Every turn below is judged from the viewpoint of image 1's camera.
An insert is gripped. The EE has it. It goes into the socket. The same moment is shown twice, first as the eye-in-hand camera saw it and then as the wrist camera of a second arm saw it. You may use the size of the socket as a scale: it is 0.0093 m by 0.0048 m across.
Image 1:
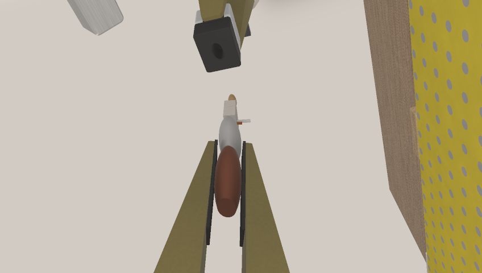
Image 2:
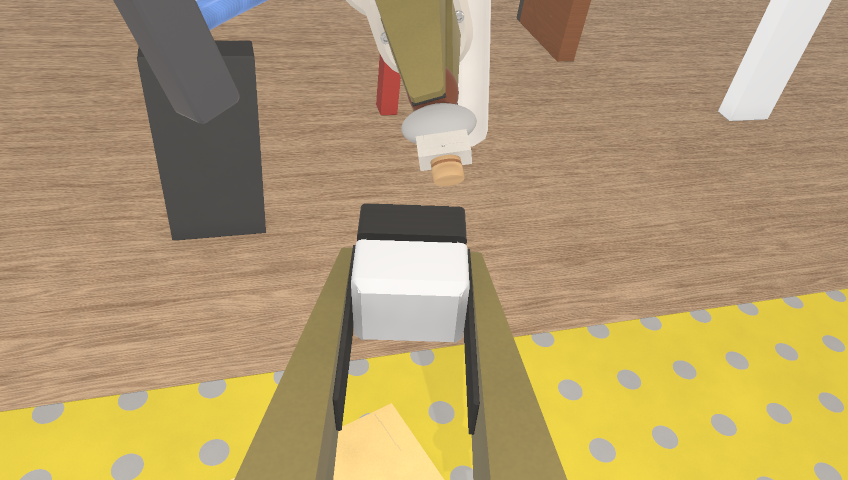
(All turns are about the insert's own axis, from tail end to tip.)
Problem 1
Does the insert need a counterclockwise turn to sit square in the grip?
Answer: No

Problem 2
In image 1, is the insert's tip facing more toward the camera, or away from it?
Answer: Away
